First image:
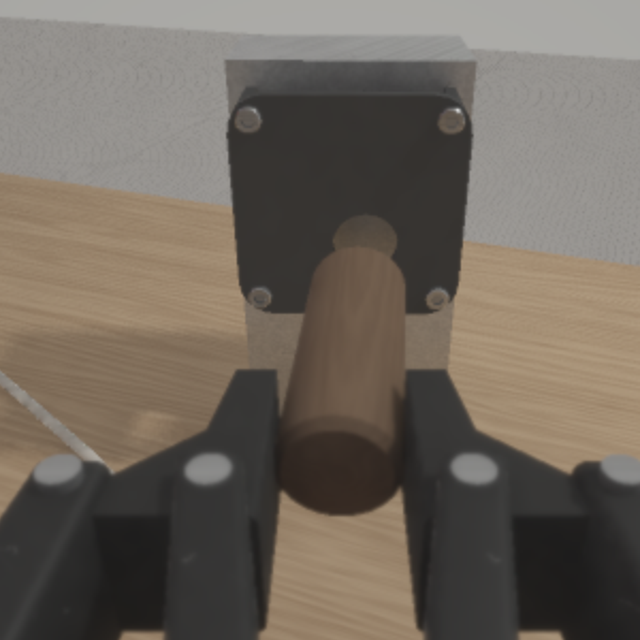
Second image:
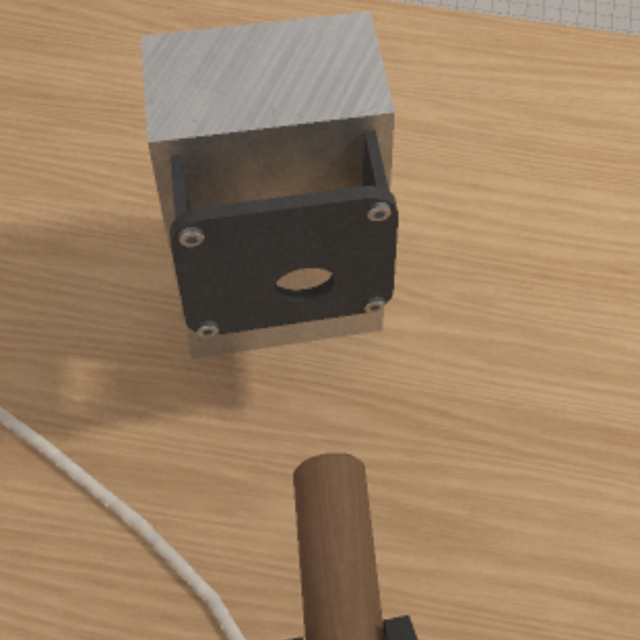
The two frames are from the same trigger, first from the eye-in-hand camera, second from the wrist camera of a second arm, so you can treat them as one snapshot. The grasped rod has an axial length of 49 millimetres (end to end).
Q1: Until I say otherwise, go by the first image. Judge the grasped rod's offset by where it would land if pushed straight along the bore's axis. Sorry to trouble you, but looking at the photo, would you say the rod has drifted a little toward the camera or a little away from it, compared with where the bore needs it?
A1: toward
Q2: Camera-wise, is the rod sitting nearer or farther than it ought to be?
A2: nearer
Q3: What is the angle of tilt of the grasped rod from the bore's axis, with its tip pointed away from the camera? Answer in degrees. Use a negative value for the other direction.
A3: -1
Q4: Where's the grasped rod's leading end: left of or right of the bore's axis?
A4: left
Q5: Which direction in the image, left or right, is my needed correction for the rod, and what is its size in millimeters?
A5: Right, 2 mm
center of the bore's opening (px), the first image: [365, 245]
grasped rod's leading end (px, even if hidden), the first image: [358, 286]
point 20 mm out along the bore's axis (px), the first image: [366, 281]
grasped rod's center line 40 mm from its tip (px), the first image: [342, 429]
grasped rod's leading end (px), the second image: [328, 465]
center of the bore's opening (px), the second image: [305, 285]
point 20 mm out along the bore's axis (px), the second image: [315, 351]
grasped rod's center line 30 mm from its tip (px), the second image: [341, 602]
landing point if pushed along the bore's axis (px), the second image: [295, 249]
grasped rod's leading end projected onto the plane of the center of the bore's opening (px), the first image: [357, 176]
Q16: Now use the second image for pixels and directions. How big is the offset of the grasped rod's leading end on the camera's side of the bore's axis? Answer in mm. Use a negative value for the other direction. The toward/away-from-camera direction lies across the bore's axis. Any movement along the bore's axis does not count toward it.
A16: 18
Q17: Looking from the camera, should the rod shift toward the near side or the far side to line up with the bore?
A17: Far side
